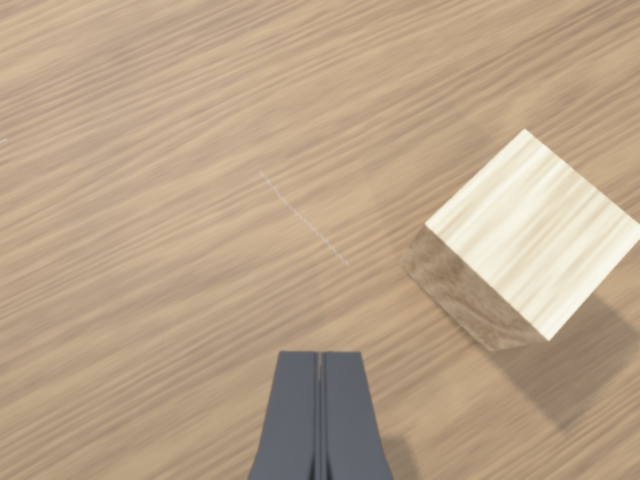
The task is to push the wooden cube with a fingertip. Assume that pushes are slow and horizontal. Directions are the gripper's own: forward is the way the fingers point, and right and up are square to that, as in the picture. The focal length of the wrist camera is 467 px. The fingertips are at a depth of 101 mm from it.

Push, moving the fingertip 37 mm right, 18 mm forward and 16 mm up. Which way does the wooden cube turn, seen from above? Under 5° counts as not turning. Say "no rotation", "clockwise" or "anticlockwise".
no rotation

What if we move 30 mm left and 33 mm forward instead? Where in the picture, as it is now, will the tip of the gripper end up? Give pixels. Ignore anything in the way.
(211, 280)
